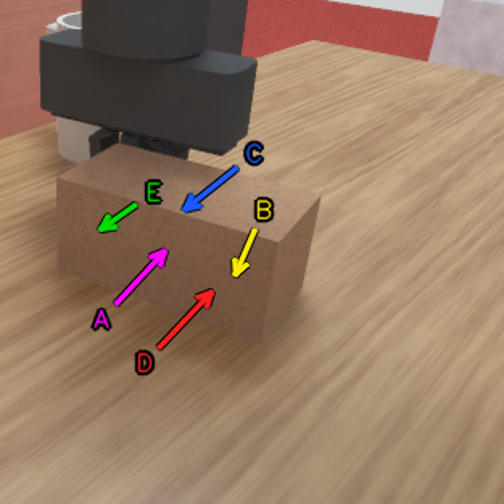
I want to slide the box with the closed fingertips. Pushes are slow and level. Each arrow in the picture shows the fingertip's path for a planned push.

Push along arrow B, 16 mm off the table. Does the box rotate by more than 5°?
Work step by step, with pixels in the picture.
The push goes from (254, 230) to (235, 274).
In the picture, it goes mostly down.
The center of mass is at (182, 233). Projected to the push's height, it's at (180, 251).
The push's line passes right of the center of mass.
Pushing down, right of the center of mass, turns it clockwise.
Answer: Yes.
